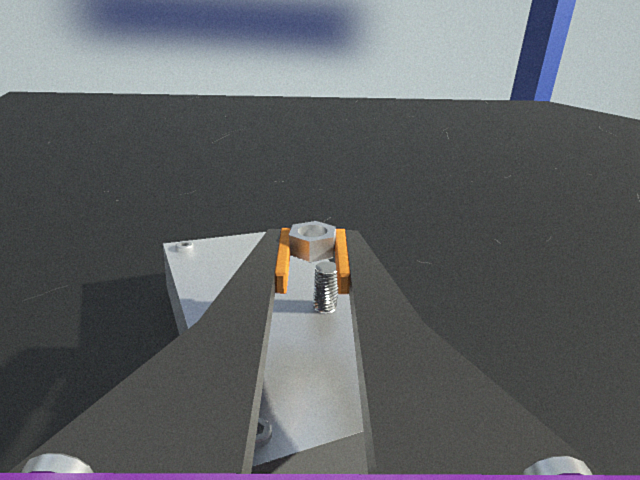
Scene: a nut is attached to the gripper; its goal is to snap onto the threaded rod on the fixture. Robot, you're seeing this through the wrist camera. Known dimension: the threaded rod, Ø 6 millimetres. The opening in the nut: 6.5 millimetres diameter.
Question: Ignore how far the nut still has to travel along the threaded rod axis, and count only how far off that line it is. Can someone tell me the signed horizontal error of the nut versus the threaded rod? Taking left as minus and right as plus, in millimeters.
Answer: -4 mm
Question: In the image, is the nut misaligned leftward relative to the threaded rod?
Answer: Yes
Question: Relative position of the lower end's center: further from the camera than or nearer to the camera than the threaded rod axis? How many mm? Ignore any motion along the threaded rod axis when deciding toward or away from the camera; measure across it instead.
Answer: 4 mm nearer
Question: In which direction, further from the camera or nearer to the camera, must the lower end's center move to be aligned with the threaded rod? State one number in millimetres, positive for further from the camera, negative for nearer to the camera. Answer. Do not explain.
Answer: +4
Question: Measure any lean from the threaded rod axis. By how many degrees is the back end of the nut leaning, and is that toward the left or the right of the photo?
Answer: 3°, toward the left.
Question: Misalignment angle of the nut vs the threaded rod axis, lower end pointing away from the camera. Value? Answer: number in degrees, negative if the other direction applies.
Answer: +1
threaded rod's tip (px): [327, 266]
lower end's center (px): [312, 251]
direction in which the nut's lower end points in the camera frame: [-0.01, 0.91, 0.42]
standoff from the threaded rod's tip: 6 mm
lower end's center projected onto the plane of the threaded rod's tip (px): [311, 273]
